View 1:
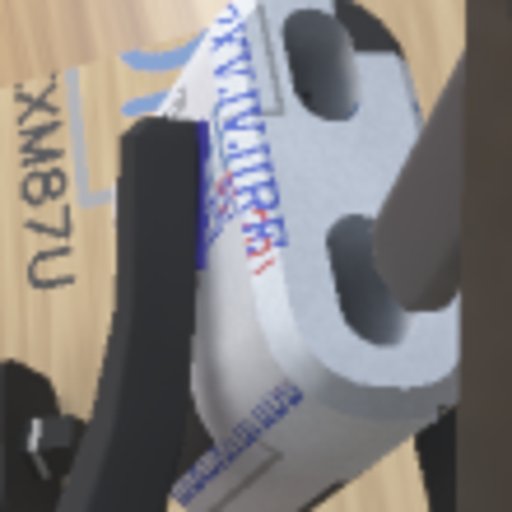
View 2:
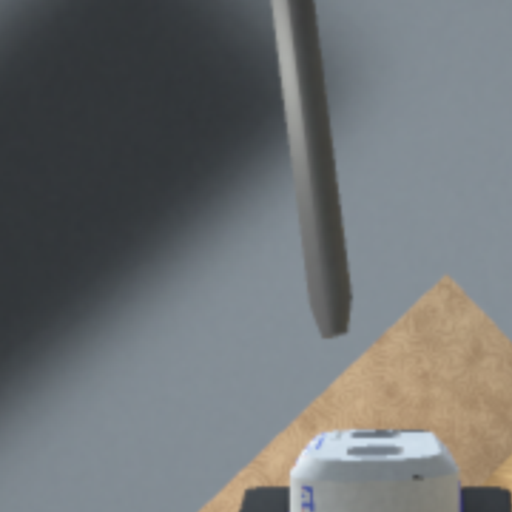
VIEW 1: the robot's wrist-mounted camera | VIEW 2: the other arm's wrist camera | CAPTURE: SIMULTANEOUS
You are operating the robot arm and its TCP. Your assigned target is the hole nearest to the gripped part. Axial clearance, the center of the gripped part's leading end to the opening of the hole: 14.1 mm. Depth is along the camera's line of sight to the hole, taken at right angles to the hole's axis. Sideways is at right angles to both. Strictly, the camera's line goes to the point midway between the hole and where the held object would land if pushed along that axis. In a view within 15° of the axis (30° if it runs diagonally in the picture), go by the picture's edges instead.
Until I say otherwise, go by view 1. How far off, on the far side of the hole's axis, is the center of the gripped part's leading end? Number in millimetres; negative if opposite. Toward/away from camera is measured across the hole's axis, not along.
-7.0

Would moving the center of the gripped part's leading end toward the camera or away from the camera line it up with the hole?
Away

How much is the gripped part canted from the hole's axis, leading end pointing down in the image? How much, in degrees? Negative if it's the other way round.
8

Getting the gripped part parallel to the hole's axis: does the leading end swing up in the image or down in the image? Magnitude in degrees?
8° up

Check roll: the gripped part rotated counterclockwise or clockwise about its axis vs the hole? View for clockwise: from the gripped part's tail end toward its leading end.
Counterclockwise

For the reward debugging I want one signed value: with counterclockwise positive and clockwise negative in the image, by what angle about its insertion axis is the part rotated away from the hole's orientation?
22°
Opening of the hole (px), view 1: [370, 279]
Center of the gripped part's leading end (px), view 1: [398, 284]
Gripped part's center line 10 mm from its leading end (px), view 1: [432, 226]
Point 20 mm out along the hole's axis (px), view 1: [463, 188]
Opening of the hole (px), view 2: [375, 450]
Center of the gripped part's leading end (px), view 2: [334, 335]
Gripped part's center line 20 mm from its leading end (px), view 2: [313, 166]
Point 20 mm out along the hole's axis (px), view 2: [372, 285]
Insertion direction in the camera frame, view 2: [0.02, 1.00, 0.02]
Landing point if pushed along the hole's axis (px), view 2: [337, 456]
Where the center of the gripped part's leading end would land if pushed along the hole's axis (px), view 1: [336, 342]
